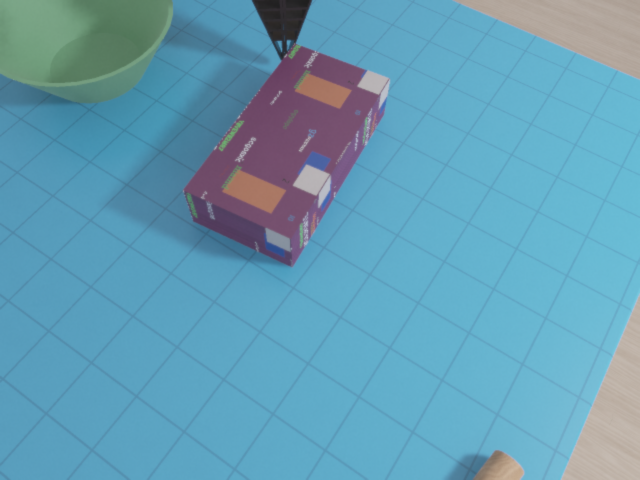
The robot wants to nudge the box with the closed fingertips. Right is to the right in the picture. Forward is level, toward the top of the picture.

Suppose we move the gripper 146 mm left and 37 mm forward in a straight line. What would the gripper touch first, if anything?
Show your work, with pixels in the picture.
Path of the gripper's tip: [284, 57] to [118, 24]
Height above the table: 12 mm to 12 mm
After 75 mm, a finger hits the bowl at [172, 3].
Answer: The bowl
